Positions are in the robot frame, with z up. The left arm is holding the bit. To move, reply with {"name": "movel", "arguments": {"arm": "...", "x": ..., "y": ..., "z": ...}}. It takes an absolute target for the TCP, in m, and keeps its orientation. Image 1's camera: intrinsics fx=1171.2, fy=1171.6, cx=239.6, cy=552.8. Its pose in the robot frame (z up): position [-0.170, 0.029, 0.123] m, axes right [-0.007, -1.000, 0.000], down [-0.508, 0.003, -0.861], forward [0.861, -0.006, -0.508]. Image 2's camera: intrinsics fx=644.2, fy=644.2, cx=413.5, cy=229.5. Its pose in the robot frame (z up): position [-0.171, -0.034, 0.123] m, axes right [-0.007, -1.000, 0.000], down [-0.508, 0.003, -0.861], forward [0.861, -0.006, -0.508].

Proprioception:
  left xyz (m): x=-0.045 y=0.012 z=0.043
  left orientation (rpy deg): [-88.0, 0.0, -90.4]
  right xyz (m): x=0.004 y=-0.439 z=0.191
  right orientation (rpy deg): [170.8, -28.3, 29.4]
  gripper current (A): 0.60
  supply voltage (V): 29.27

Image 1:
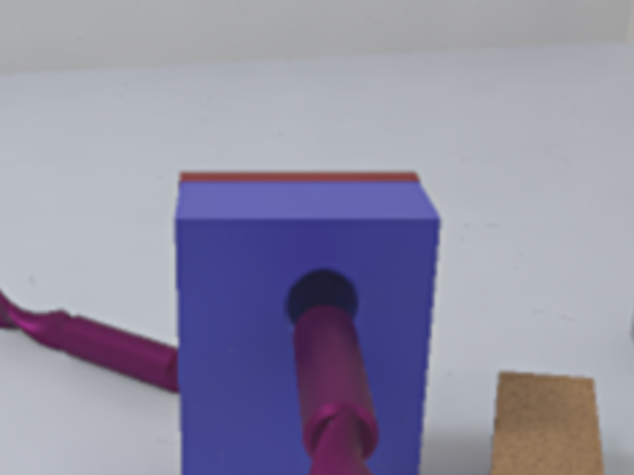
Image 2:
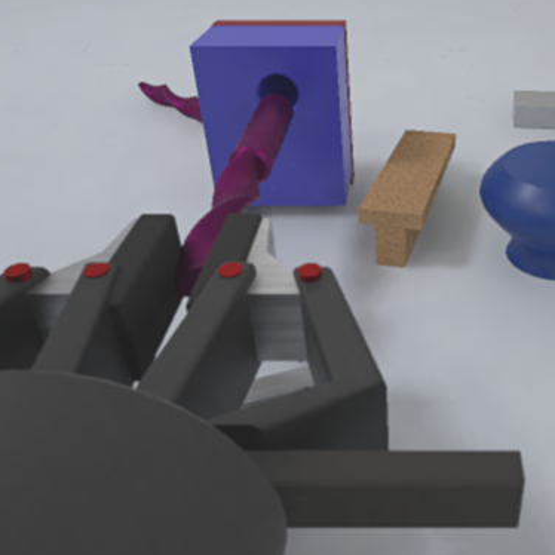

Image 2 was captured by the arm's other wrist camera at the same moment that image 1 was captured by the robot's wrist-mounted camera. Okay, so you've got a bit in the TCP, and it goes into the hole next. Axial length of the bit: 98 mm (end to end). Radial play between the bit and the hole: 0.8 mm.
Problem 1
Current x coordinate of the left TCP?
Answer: -0.045
